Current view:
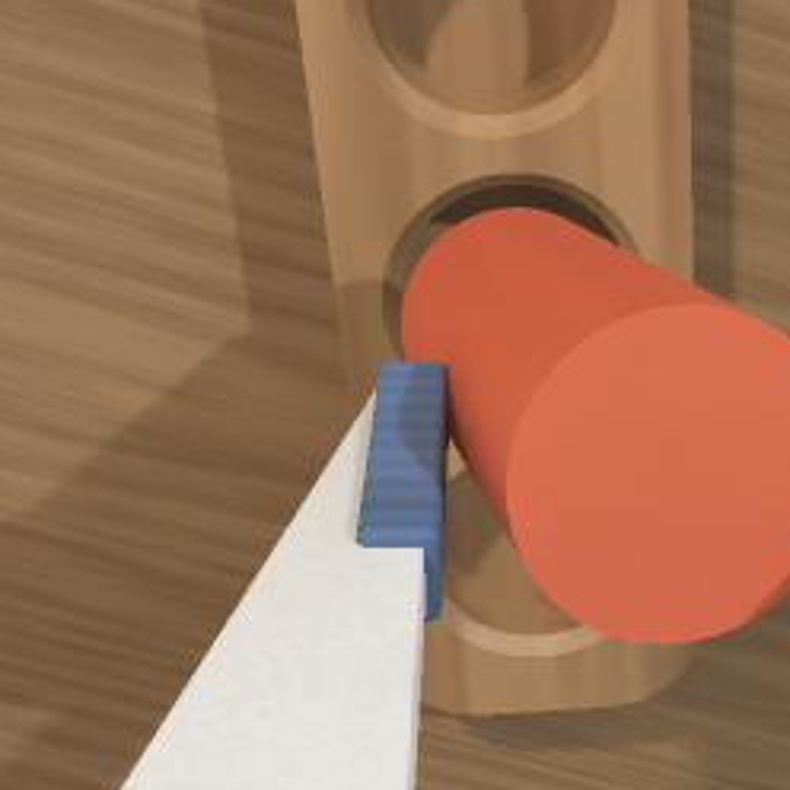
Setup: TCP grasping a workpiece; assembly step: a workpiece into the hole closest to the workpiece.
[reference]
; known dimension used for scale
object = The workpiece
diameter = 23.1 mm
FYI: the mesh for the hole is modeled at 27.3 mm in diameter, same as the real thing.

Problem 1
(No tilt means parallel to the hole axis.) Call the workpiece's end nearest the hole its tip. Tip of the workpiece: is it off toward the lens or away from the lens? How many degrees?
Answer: Away from the lens, 12°
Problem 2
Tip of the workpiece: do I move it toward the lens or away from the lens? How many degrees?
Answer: Toward the lens, 12°
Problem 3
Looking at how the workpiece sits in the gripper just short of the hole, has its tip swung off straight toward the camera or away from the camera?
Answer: Its tip has swung 12° away from the camera.
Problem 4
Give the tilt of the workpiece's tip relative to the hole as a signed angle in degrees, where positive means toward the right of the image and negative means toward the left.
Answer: -11°
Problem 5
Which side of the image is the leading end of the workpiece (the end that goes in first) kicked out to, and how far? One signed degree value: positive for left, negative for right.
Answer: 11°
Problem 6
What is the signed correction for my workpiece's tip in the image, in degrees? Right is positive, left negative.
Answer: 11°
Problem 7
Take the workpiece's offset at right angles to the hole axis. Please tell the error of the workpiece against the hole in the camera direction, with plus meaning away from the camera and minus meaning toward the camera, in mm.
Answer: -7.1 mm
